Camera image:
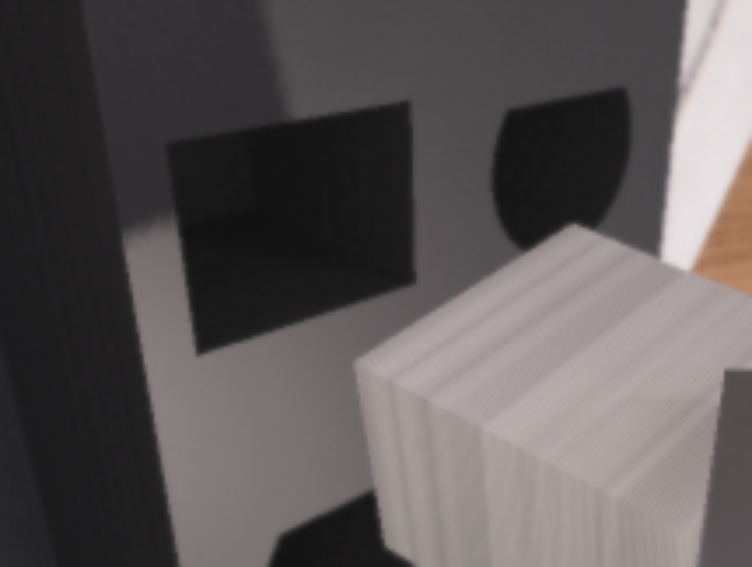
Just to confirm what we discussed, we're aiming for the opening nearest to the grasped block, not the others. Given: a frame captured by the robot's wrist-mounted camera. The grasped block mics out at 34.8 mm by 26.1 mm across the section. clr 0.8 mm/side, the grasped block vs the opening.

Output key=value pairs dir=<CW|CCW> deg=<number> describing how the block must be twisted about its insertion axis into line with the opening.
dir=CW deg=9

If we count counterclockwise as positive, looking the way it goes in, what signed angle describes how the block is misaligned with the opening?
9°

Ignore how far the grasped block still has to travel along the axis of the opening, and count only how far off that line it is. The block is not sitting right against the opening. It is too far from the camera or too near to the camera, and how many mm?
Too near to the camera, by 1.5 mm.

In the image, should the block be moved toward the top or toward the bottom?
Top

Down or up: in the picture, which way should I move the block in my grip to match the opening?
up

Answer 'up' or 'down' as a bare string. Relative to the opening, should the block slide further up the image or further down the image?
up

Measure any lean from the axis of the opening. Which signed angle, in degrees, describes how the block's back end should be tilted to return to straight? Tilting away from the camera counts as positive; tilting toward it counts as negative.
-6°
